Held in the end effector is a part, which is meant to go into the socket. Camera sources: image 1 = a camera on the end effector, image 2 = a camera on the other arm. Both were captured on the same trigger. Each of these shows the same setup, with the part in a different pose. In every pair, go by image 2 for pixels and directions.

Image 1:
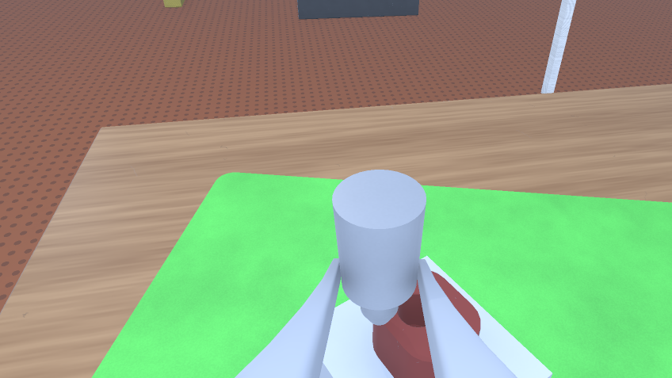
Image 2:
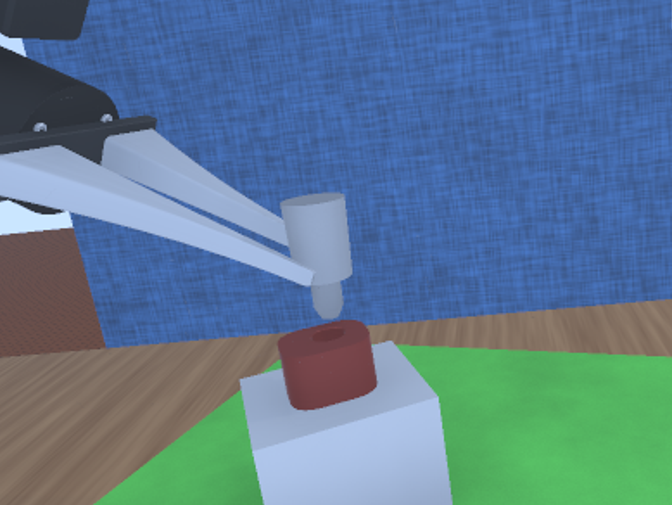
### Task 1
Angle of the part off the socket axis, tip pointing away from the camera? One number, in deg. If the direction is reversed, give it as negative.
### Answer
0
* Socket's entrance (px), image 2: (328, 334)
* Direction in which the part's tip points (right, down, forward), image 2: [0.10, 0.96, 0.25]

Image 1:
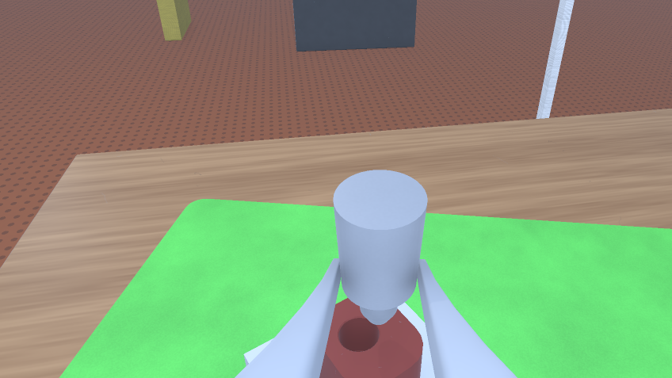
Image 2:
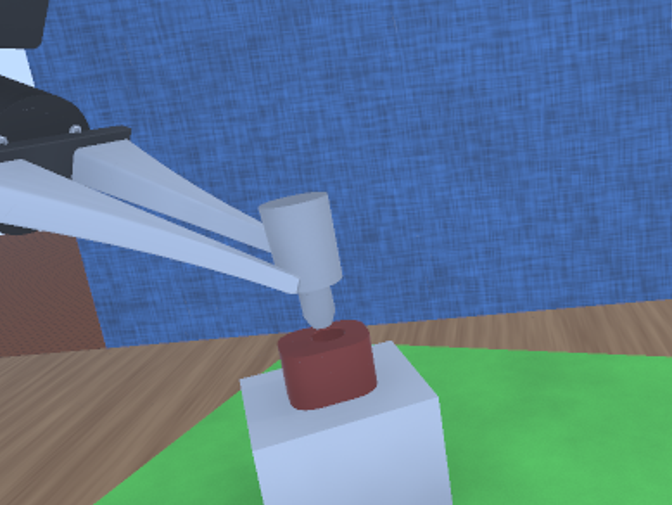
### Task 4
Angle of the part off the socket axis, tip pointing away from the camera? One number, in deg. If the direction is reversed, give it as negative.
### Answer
-2
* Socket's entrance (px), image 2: (328, 334)
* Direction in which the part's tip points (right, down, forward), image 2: [0.17, 0.95, 0.24]

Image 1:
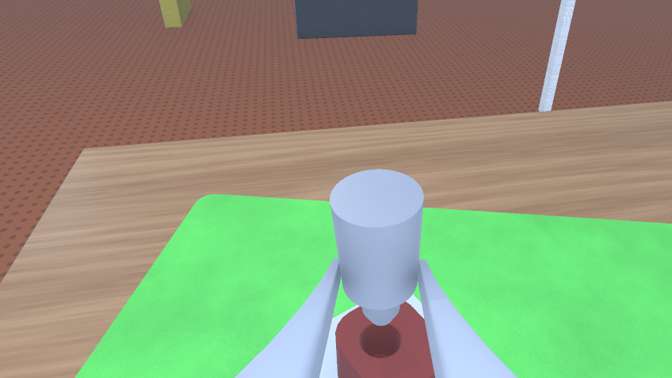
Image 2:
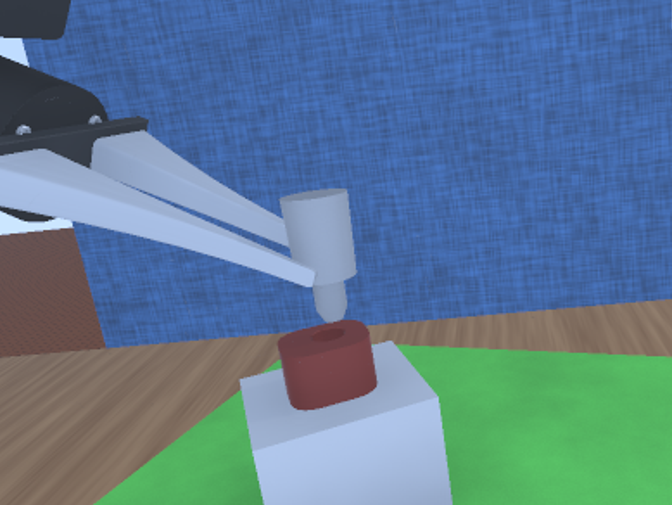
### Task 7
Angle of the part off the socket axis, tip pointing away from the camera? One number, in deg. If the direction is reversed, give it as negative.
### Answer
-2
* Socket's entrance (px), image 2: (328, 334)
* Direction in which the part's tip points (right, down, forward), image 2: [0.12, 0.97, 0.22]

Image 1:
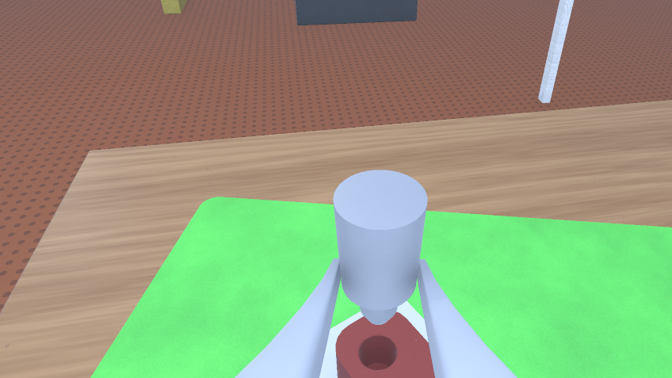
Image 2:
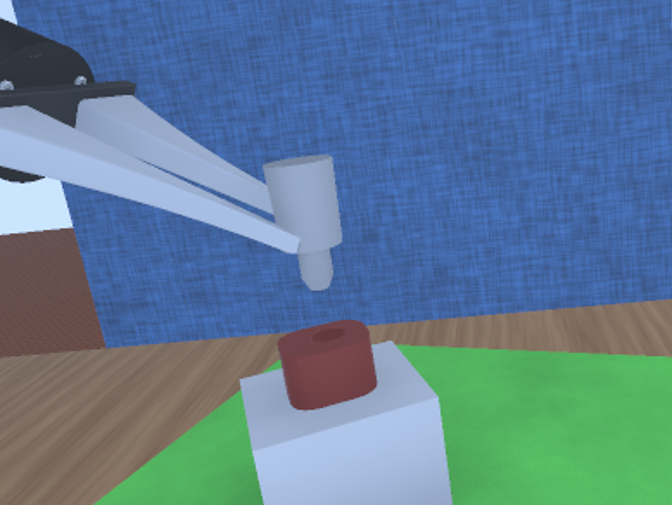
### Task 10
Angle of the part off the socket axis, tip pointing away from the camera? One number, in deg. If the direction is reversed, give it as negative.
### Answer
0
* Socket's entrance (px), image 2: (328, 334)
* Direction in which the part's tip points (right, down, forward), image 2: [0.12, 0.96, 0.26]

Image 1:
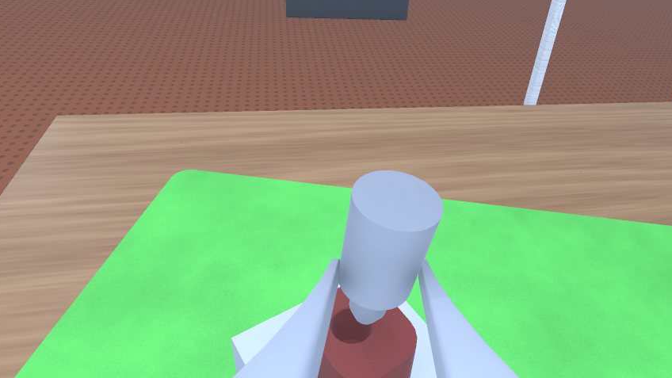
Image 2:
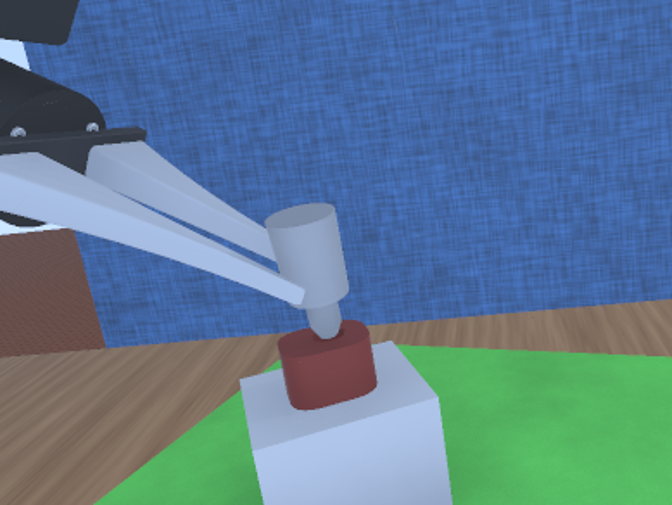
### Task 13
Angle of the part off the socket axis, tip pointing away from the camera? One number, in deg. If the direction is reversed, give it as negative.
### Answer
6
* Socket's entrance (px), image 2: (328, 334)
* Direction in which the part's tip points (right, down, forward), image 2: [0.14, 0.92, 0.37]
